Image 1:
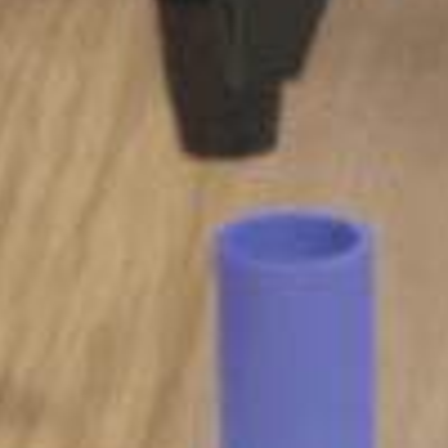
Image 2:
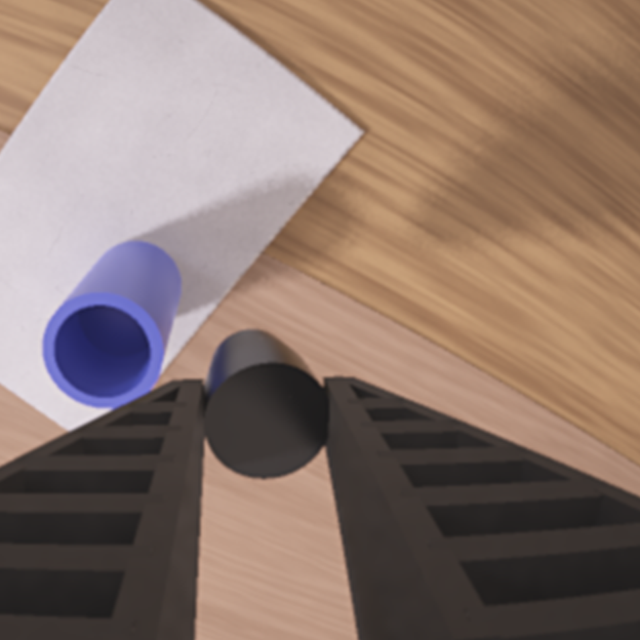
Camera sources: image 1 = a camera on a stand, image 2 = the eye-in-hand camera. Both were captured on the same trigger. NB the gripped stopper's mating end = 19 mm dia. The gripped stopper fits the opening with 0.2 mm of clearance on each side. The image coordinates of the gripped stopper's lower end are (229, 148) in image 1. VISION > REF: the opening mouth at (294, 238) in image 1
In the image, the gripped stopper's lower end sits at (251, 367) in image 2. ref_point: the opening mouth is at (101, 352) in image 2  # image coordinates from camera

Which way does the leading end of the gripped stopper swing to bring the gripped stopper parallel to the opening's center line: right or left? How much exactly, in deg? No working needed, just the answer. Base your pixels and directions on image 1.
2.3° left

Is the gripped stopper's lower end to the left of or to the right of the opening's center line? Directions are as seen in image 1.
Left

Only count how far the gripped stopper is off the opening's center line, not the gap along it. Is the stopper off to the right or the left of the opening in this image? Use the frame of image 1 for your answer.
The left

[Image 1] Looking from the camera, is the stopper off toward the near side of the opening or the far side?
Far side

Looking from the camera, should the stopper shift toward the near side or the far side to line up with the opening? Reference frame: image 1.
Near side

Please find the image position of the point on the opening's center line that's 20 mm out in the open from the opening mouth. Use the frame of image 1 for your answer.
(292, 108)

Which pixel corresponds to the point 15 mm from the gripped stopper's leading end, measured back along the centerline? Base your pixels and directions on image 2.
(261, 400)

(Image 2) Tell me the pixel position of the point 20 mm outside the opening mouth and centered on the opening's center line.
(81, 393)

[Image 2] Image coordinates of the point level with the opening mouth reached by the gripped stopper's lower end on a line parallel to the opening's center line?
(250, 359)

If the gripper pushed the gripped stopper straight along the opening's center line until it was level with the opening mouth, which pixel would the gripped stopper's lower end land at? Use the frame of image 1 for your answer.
(230, 176)
